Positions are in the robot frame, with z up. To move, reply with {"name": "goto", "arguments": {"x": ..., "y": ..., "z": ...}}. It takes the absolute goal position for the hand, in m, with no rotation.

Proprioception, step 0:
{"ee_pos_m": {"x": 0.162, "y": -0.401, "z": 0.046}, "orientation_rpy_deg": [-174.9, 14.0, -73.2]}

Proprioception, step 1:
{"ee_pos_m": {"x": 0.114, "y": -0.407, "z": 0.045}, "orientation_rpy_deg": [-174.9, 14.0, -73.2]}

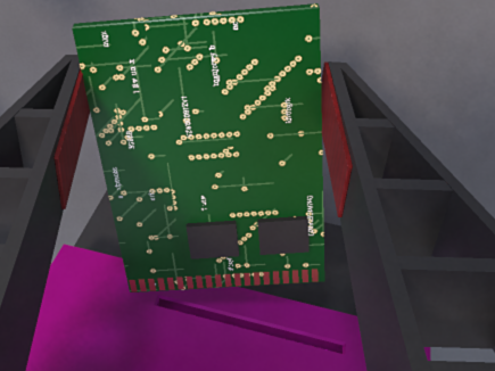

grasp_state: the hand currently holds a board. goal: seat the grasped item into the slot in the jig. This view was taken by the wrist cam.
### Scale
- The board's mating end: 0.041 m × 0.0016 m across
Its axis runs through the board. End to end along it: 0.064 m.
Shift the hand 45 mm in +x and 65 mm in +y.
{"name": "goto", "arguments": {"x": 0.159, "y": -0.342, "z": 0.045}}
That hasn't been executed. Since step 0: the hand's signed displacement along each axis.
{"x": -0.048, "y": -0.006, "z": -0.001}
